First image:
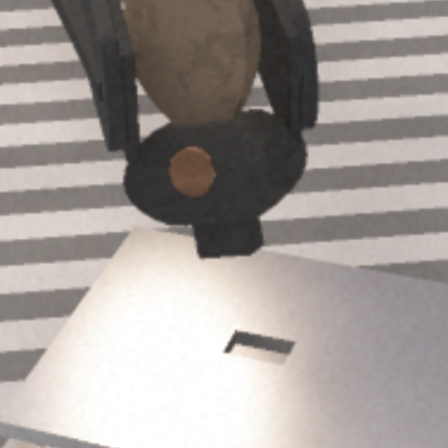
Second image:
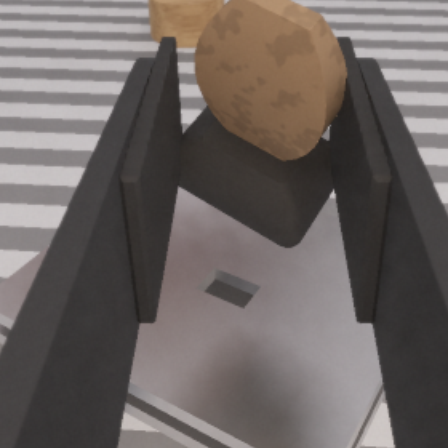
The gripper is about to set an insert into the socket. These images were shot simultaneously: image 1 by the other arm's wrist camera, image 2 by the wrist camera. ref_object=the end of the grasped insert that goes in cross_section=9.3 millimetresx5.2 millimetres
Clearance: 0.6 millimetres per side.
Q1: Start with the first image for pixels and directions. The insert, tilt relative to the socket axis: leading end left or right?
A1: Right

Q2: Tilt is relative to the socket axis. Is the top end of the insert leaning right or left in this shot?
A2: Left.

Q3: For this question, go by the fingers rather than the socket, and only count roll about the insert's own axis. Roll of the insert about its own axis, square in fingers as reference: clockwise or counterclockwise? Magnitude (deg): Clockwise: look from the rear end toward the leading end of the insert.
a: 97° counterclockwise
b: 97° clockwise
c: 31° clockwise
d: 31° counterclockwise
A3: c

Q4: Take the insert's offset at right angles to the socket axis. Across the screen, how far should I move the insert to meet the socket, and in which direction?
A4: 3.9 mm to the right

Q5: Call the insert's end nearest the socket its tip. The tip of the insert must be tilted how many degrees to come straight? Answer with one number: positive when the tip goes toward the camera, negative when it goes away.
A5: -22°

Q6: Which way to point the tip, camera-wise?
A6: Away from the camera.
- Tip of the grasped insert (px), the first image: x=231, y=252
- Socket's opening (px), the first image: x=259, y=347
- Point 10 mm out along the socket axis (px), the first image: x=257, y=297
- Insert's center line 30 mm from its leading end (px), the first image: x=197, y=65
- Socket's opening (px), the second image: x=228, y=287
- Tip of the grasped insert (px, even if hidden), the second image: x=248, y=208
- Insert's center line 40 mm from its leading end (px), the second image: x=272, y=54
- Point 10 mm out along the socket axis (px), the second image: x=227, y=247
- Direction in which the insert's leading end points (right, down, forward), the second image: [-0.09, 0.59, 0.80]
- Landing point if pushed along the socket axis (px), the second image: x=249, y=288
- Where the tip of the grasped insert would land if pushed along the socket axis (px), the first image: x=234, y=349

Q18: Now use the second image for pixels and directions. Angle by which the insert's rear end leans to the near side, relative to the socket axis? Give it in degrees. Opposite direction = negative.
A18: 23

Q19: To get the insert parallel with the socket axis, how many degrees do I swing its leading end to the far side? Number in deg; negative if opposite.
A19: -23
